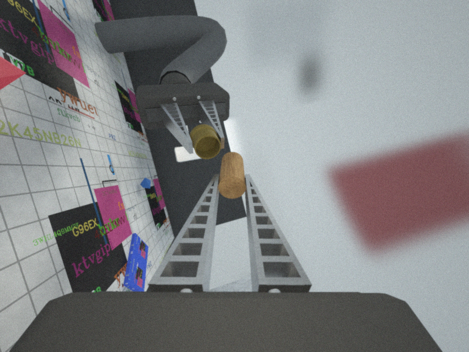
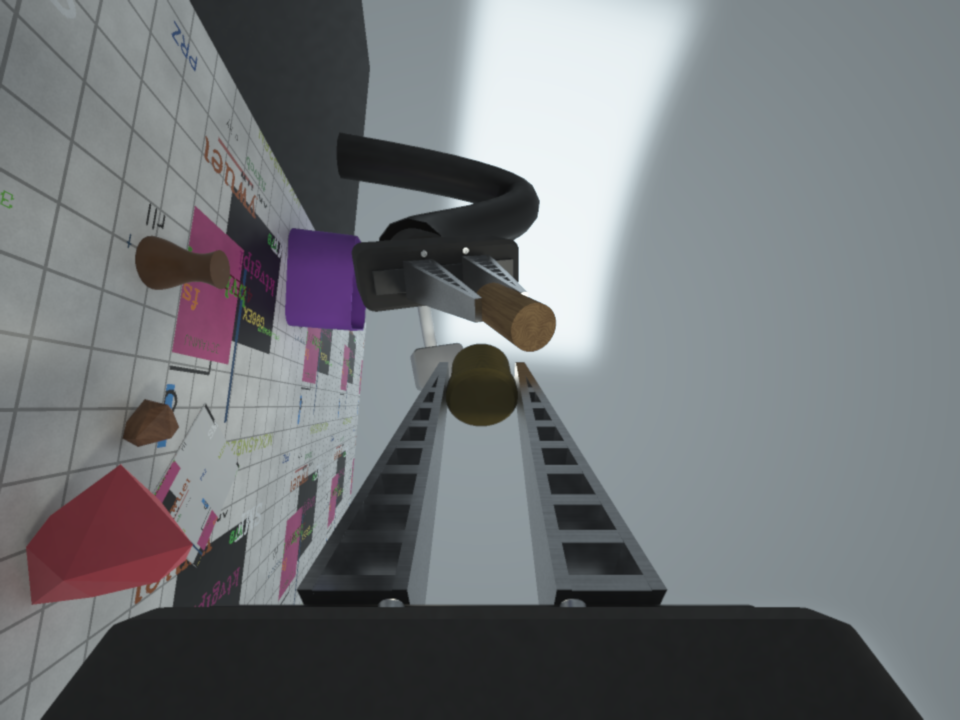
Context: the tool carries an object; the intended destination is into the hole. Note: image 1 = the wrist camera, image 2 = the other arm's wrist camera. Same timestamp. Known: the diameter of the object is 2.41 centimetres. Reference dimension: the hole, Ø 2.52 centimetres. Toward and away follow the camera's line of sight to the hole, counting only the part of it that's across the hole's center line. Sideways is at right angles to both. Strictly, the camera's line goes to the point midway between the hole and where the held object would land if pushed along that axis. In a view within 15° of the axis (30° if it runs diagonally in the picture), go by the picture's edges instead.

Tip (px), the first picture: (232, 161)

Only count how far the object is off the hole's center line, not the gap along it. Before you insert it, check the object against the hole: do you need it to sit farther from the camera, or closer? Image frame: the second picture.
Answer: Farther

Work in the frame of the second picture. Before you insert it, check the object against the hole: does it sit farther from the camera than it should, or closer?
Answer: Closer
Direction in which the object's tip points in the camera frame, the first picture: [-0.01, -0.53, 0.85]

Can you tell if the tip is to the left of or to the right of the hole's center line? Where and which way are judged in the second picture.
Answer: Right

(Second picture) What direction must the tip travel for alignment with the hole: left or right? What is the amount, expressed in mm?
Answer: Left, 28.4 mm
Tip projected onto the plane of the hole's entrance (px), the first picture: (230, 158)
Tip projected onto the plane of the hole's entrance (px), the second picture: (536, 333)
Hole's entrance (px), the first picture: (208, 147)
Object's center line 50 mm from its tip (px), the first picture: (232, 187)
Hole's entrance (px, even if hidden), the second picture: (480, 368)

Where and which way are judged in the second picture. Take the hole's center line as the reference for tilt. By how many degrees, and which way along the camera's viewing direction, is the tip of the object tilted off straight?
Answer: 4° toward the camera

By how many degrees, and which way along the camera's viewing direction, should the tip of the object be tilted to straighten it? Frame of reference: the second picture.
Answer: 4° away from the camera

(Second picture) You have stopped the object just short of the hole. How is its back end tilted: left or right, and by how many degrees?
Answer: Left, 21°

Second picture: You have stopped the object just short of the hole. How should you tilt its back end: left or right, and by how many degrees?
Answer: Right, 21°
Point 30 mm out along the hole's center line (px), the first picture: (215, 163)
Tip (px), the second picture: (534, 328)
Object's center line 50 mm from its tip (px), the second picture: (492, 303)

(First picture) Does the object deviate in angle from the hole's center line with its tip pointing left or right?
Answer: Right

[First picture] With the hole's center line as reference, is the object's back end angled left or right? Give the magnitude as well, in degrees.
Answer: Left, 15°

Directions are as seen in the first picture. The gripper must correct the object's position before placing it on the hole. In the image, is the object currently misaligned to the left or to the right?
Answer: To the right

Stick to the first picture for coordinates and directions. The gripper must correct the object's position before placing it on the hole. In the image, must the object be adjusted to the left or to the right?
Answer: To the left

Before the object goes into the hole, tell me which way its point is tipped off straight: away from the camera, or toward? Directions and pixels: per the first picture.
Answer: Away

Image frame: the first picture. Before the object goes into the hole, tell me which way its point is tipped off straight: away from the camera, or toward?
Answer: Away
